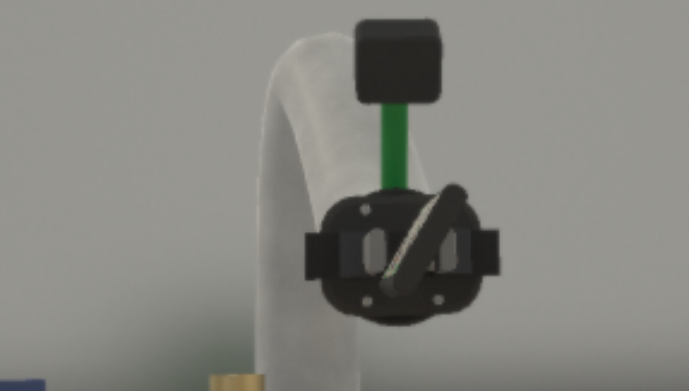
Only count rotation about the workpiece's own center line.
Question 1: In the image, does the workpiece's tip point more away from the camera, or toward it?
Toward

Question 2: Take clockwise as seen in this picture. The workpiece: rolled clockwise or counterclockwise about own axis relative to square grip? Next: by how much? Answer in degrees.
Clockwise, 31°

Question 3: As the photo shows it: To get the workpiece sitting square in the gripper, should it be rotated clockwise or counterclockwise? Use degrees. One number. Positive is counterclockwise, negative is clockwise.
31
